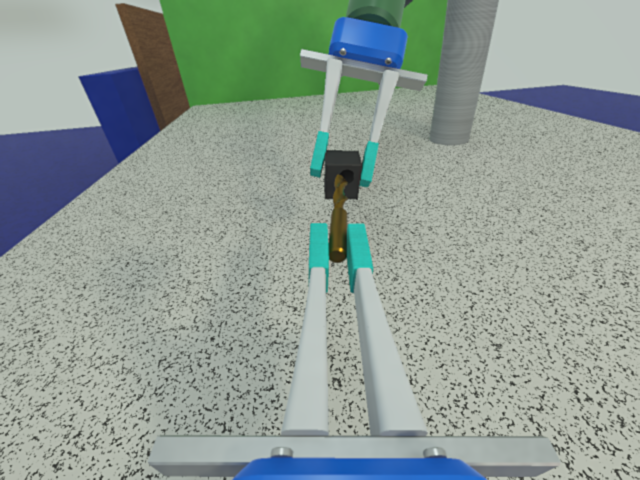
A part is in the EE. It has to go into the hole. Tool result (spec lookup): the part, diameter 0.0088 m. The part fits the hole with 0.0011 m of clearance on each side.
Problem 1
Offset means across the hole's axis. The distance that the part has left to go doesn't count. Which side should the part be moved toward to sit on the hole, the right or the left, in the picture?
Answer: right

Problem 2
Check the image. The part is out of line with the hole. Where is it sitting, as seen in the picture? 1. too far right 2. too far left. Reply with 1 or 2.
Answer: 2

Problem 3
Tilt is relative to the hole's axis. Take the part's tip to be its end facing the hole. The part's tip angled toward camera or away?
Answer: away

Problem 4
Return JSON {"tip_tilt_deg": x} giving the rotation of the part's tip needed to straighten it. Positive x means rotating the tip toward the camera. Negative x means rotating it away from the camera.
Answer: {"tip_tilt_deg": 5}

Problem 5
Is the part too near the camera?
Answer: Yes

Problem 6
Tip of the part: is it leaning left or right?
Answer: Right.
